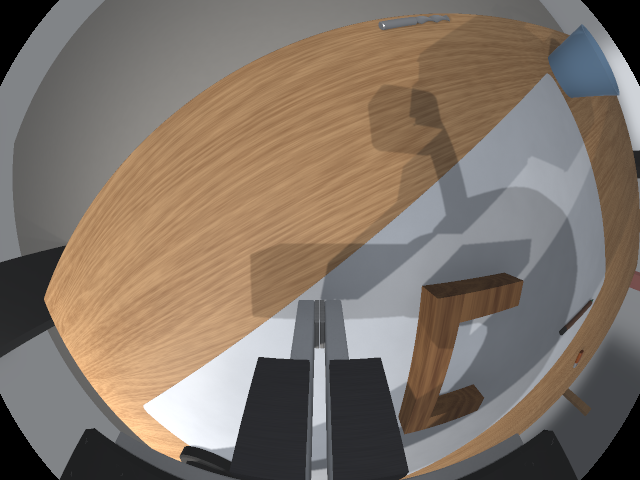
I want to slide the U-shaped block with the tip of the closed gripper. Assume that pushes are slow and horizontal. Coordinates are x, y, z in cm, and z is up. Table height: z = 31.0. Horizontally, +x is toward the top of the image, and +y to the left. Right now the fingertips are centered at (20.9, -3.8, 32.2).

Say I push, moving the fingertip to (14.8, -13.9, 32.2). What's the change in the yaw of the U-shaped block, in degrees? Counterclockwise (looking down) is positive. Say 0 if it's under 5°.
0
